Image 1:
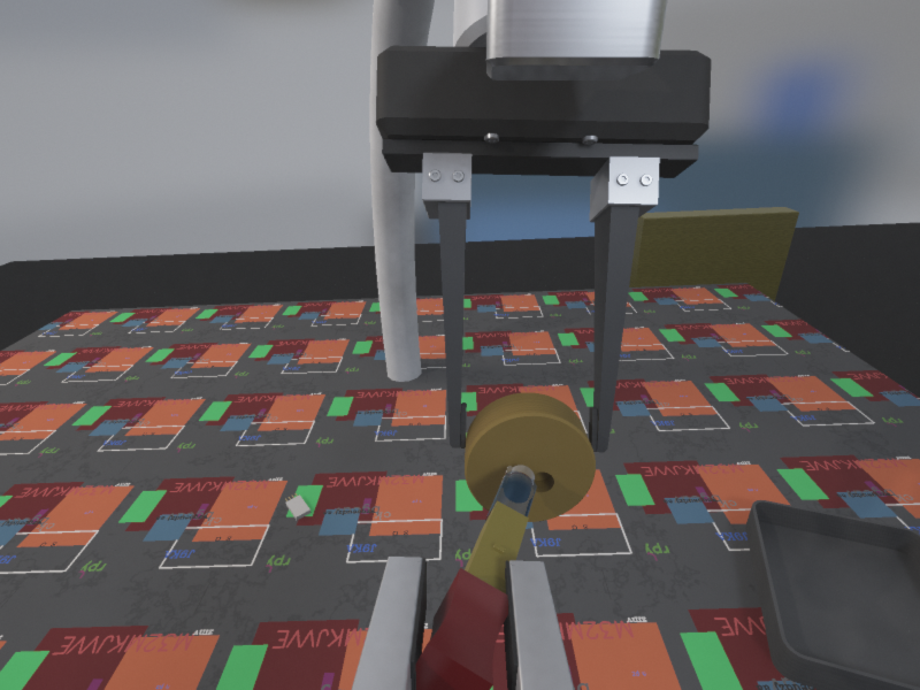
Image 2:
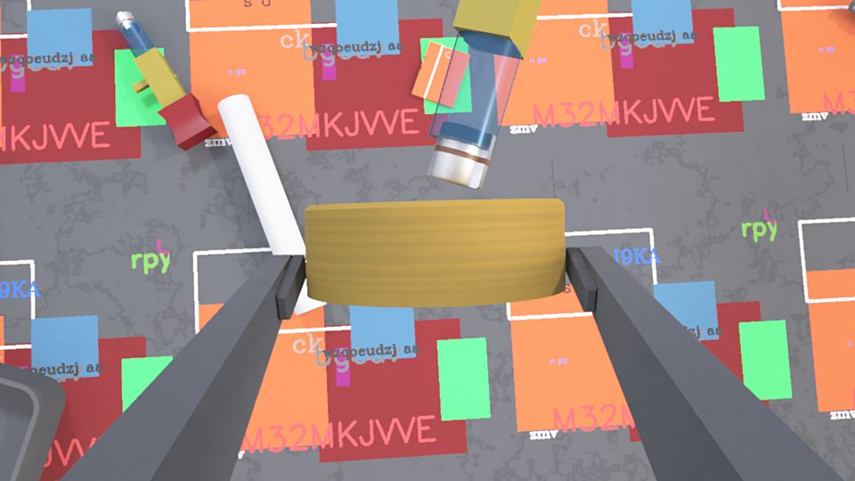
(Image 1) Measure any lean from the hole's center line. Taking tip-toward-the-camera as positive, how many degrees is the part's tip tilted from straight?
-4 degrees
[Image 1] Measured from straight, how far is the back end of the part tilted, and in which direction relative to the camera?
4°, toward the camera
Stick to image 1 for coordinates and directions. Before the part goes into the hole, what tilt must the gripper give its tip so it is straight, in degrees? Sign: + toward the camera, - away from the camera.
+4°
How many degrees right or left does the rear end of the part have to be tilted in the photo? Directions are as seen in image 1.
17° right.
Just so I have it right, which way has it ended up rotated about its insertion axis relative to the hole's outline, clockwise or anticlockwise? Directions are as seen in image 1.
Clockwise
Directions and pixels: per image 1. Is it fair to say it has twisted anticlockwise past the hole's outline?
No
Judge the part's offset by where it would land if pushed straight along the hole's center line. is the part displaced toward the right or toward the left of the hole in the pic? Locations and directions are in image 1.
toward the left
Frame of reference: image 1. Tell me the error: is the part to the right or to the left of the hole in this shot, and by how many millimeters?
To the left, 6.3 millimeters
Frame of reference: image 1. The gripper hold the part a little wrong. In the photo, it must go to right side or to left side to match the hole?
Right side
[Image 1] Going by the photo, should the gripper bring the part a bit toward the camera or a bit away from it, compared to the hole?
A bit away from the camera, 7.1 mm.
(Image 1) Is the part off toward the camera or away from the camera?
toward the camera
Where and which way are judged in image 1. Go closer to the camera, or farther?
Farther.
